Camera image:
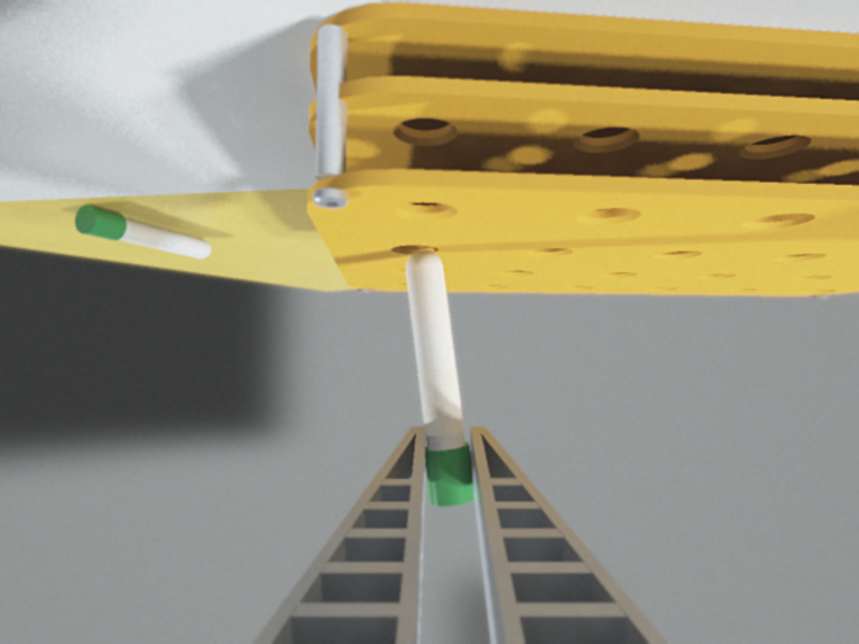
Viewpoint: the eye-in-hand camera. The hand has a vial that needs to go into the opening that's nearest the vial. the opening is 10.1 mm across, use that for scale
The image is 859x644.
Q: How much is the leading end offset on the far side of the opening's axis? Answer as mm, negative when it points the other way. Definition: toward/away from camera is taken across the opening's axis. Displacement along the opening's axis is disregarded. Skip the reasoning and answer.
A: 0
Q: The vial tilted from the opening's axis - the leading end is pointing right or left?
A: Left
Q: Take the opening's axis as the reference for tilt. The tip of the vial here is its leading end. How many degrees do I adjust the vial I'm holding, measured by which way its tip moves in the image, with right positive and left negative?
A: 7°
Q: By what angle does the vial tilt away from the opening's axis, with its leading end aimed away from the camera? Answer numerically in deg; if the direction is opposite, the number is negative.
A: 1
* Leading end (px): [422, 250]
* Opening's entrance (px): [414, 249]
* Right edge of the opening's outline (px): [434, 250]
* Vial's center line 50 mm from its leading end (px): [446, 446]
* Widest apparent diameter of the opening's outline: 39 px
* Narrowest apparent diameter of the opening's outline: 8 px
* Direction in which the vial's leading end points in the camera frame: [-0.12, -0.99, 0.08]
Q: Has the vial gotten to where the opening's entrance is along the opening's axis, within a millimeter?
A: Yes
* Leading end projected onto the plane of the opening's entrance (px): [422, 249]
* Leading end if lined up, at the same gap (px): [414, 250]
